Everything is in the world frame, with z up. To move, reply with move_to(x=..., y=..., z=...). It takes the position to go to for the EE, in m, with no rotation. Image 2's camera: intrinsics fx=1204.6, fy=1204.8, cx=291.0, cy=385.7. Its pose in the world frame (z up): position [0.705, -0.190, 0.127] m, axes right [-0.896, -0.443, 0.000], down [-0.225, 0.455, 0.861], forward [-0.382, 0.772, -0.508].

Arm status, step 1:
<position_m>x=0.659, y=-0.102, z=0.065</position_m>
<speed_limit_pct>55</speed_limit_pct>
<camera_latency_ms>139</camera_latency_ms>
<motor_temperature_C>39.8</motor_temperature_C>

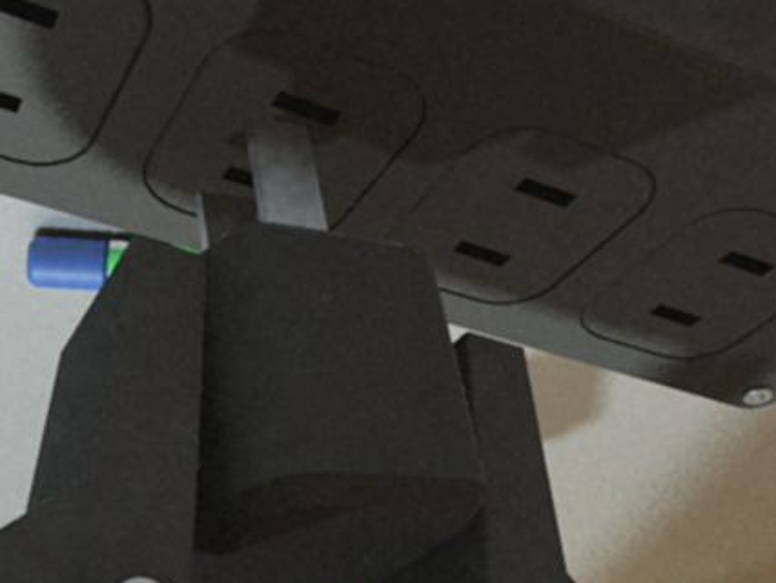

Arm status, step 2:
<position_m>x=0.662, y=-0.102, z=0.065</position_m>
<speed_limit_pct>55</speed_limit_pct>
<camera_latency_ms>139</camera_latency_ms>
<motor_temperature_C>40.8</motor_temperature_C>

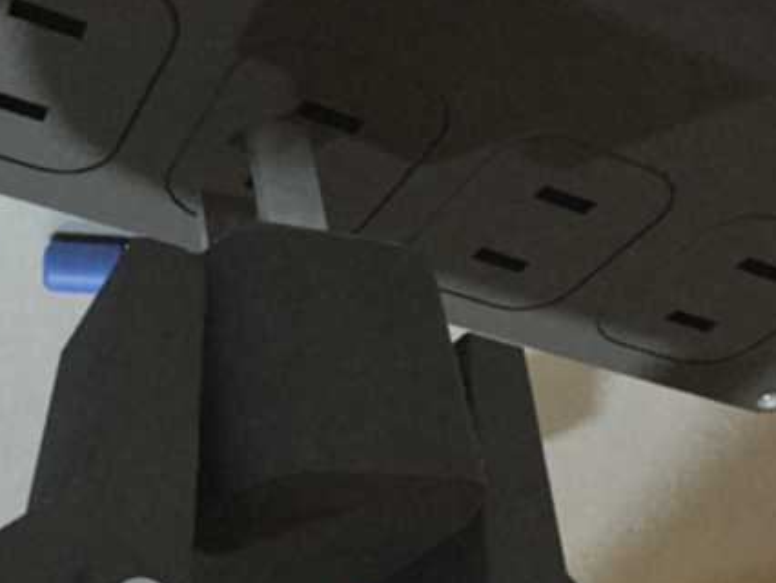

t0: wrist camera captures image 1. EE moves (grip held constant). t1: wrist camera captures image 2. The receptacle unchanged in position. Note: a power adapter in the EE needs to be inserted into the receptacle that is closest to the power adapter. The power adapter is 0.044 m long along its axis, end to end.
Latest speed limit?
55%

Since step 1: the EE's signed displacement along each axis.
x=0.003, y=0.000, z=0.000
